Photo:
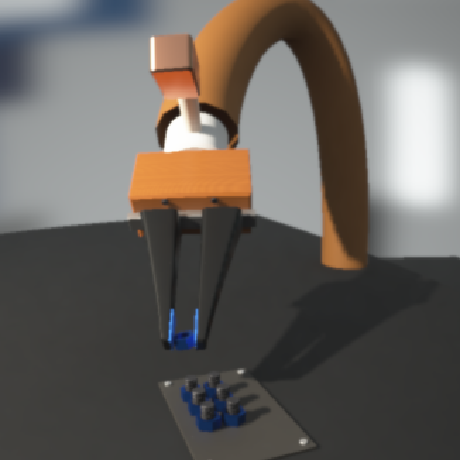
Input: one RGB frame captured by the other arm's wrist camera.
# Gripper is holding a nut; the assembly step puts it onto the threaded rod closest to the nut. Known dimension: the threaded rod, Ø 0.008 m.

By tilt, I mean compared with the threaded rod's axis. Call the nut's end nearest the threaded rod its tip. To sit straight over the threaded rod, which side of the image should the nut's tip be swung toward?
Left

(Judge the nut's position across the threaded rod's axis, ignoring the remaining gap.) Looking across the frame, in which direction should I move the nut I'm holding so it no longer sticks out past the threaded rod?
To the right.

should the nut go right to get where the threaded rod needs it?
yes

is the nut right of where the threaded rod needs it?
no
